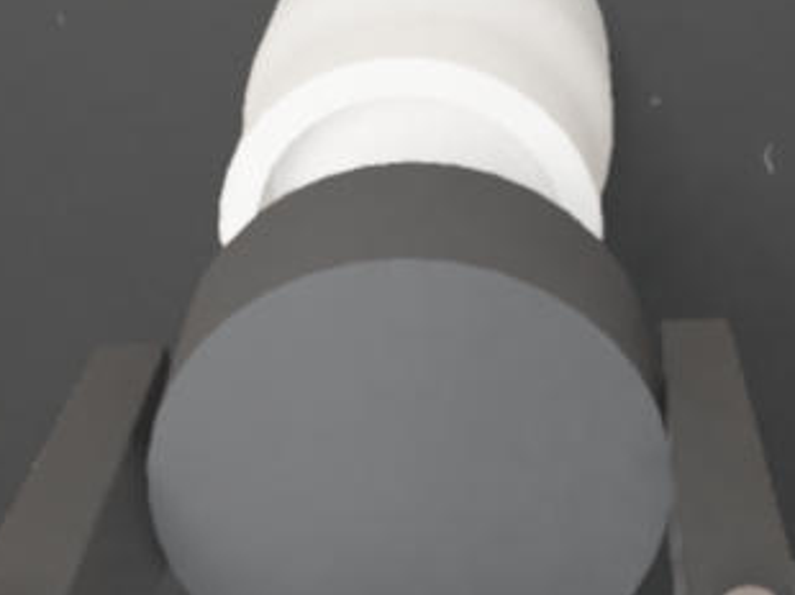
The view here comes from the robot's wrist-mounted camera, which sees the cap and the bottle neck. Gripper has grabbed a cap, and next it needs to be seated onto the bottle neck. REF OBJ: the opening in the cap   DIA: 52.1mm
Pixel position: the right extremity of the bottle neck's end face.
(591, 269)

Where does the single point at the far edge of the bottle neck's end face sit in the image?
(389, 395)

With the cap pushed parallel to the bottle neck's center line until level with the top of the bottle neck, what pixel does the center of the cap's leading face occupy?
(435, 252)

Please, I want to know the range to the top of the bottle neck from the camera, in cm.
24.0 cm

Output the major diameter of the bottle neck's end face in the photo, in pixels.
367 px

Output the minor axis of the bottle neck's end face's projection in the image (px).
326 px

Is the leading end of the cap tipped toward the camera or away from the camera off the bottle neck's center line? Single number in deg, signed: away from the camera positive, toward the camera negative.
1

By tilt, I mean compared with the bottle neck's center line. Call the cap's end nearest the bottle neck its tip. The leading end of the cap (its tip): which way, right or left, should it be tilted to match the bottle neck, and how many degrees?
Right, 2°

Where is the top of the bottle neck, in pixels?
(411, 242)

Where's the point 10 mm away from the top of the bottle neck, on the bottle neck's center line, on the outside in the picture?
(406, 275)

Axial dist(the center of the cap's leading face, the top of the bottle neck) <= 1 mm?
No

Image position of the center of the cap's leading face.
(419, 375)

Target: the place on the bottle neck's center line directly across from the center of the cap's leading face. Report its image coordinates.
(391, 363)

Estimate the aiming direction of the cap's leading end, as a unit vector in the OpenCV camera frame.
[-0.06, -0.49, 0.87]

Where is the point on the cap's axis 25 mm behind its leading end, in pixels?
(412, 490)
